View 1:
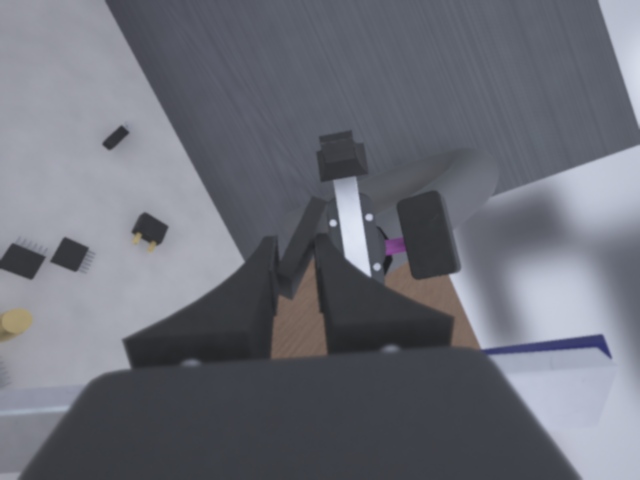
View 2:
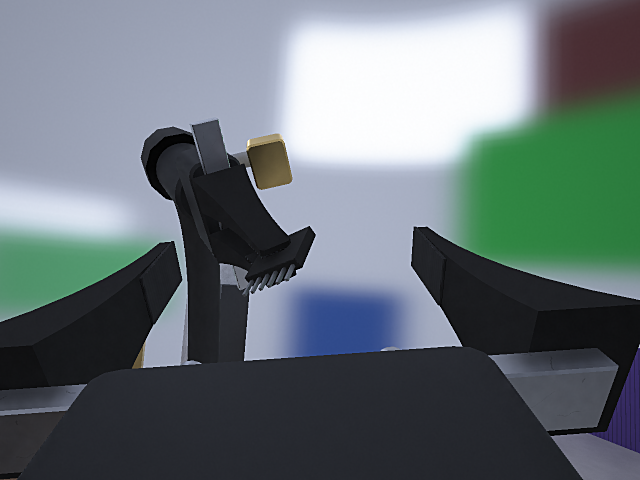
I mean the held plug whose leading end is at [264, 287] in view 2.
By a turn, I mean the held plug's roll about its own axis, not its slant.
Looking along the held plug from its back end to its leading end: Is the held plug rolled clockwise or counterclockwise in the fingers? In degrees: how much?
26° clockwise

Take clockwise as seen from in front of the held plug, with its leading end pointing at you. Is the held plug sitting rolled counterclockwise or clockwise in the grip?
Counterclockwise

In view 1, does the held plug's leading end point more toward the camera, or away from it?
Away
